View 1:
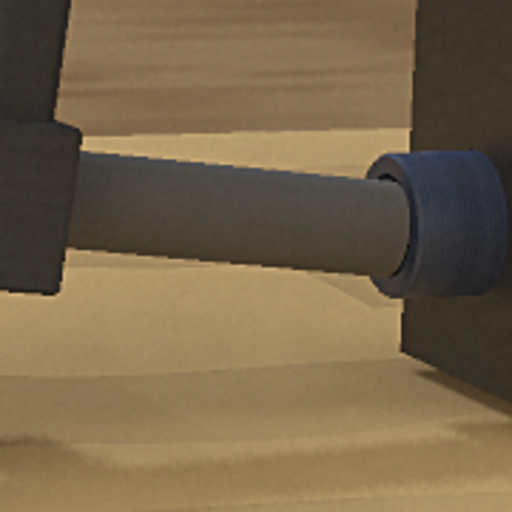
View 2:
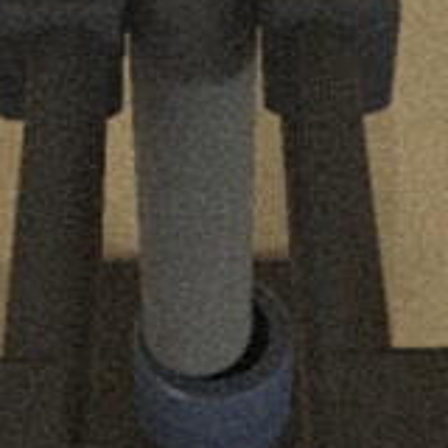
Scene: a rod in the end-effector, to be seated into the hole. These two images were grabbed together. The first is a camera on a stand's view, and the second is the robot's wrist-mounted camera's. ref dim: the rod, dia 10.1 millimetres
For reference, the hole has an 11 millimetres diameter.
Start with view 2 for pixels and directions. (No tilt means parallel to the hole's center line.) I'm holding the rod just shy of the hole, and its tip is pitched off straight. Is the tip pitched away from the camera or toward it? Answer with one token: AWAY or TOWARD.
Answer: AWAY
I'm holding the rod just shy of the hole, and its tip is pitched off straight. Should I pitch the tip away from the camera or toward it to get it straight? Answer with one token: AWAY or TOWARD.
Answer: TOWARD
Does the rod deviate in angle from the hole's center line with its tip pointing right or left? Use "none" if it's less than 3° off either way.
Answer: none
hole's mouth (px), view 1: [387, 225]
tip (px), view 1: [387, 229]
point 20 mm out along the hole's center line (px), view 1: [210, 231]
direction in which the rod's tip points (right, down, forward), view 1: [0.95, 0.09, 0.31]
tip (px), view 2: [197, 326]
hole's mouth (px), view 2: [213, 331]
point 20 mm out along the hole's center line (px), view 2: [214, 184]
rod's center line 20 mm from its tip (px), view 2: [195, 199]
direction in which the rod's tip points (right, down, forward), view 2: [0.00, 0.77, 0.64]
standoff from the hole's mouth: 0.8 mm
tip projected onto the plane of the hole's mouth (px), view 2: [197, 331]
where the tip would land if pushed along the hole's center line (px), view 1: [393, 229]
